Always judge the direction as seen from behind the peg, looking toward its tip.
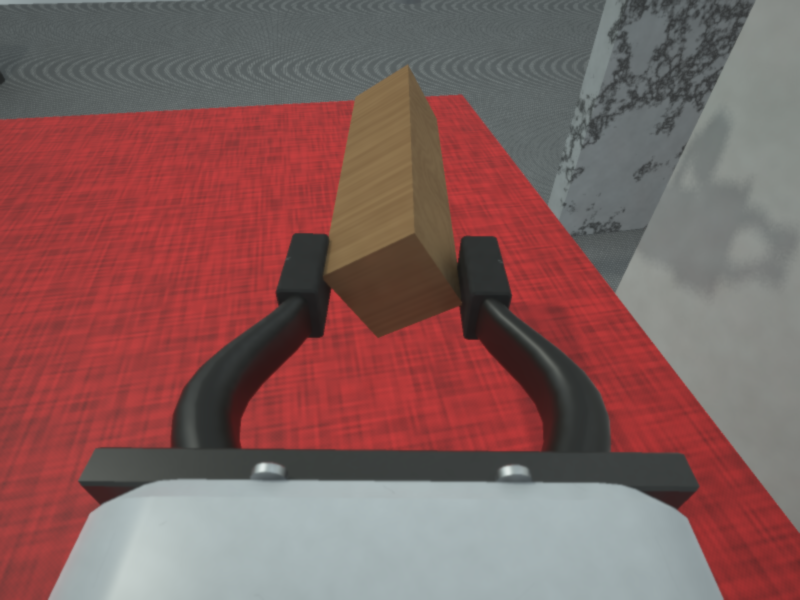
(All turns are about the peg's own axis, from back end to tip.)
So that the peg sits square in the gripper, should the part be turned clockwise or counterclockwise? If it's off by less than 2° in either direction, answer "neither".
Clockwise
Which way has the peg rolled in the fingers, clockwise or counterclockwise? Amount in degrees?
31° counterclockwise
